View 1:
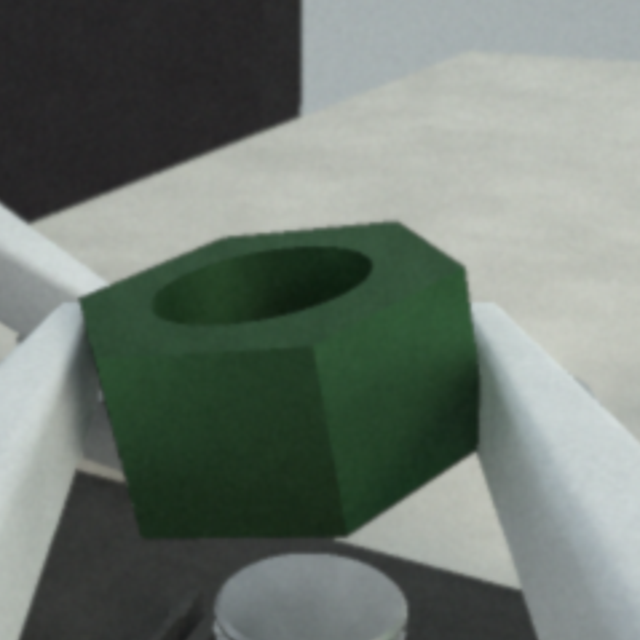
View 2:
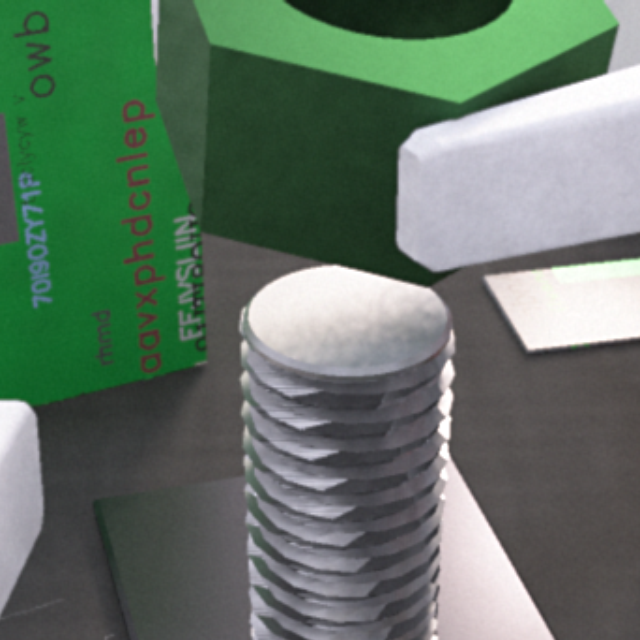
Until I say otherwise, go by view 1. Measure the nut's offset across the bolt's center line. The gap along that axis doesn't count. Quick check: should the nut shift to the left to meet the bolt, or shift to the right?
It should shift to the right.
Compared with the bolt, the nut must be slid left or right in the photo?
Right
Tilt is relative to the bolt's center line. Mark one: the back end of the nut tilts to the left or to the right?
left
